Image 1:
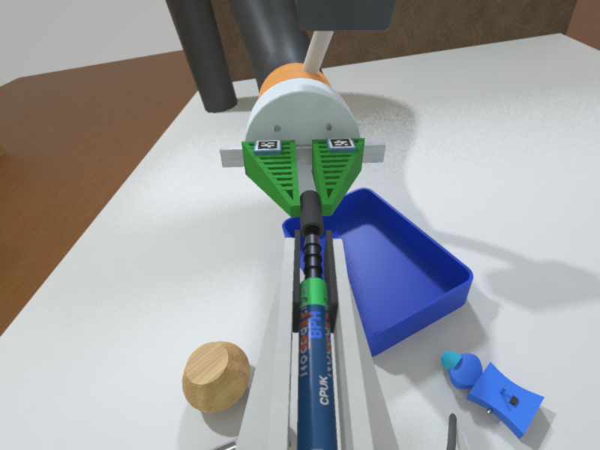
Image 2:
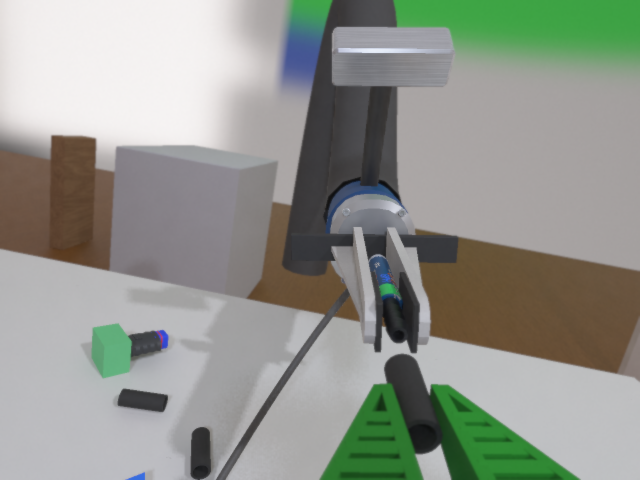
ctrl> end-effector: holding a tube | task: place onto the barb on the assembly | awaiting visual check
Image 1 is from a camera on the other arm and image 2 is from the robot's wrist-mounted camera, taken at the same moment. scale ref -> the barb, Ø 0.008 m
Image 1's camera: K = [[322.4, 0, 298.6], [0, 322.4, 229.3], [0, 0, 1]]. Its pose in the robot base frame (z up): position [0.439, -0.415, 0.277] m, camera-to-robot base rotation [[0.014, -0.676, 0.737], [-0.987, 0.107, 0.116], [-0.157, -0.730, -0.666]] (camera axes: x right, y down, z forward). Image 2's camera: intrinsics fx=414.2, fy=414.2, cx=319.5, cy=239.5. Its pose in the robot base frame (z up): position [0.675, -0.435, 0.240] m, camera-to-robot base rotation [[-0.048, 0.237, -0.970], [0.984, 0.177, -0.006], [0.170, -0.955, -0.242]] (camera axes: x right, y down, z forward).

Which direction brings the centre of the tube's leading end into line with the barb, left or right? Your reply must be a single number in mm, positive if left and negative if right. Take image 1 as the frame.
0

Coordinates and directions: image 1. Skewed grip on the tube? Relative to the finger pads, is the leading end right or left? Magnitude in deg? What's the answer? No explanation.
2 degrees left

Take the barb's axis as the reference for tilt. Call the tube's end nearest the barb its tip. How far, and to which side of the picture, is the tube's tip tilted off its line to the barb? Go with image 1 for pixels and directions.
2° to the right

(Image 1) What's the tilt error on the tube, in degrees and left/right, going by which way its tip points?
2° right

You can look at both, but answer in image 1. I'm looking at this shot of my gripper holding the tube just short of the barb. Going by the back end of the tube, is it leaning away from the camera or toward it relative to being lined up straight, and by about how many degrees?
Away from the camera, 4°

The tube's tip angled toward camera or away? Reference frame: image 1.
toward

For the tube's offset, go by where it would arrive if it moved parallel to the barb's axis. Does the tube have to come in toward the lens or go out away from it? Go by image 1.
in

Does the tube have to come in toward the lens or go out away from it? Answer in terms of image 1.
in
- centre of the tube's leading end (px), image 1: (312, 231)
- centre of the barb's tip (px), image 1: (312, 239)
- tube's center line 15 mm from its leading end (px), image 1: (310, 213)
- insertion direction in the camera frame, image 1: [-0.01, 0.67, -0.74]
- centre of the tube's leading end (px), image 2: (401, 368)
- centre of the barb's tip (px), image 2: (398, 335)
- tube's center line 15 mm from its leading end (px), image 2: (410, 399)
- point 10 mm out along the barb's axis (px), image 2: (403, 349)
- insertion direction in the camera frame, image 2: [0.05, -0.24, 0.97]
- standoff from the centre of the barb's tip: 11 mm
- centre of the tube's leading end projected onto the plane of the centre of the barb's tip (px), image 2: (396, 350)
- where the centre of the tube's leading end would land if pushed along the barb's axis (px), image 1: (312, 248)
